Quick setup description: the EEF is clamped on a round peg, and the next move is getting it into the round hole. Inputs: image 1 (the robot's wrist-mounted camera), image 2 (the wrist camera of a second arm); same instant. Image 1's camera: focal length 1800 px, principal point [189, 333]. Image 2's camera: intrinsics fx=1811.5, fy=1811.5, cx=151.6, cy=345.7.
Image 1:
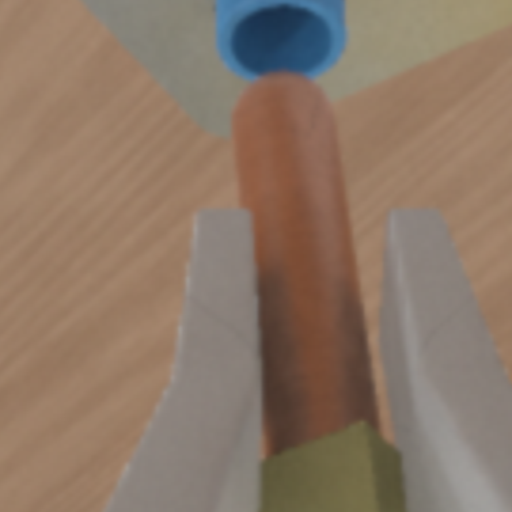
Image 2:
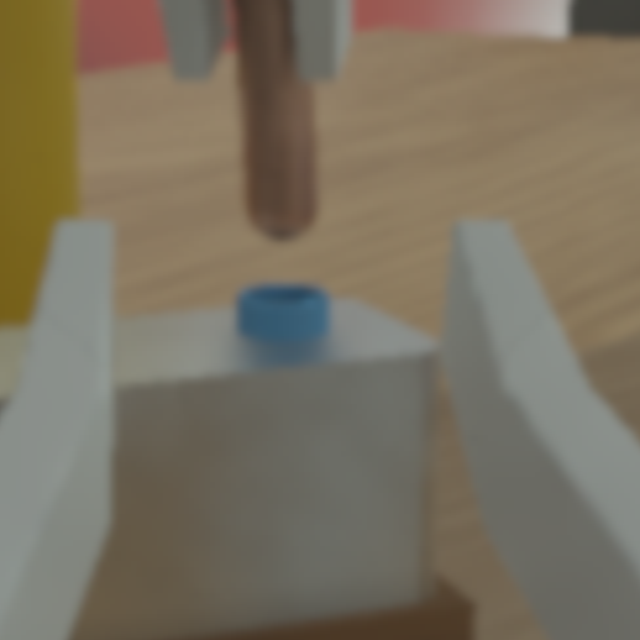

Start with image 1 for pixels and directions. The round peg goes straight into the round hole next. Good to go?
Not yet. Tilt the round peg's back end 4° to the left, pivoting on its tip. Move the round peg 1.8 mm further from the camera. Then slide it straight in.
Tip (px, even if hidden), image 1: [278, 85]
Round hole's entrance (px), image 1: [281, 42]
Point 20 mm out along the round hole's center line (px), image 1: [287, 189]
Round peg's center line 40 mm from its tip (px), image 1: [321, 426]
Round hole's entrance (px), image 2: [282, 293]
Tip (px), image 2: [284, 240]
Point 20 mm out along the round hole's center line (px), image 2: [282, 151]
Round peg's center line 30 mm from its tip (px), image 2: [271, 20]
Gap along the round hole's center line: 7.9 mm
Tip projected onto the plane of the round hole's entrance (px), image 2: [284, 296]
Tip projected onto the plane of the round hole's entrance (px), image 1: [276, 29]
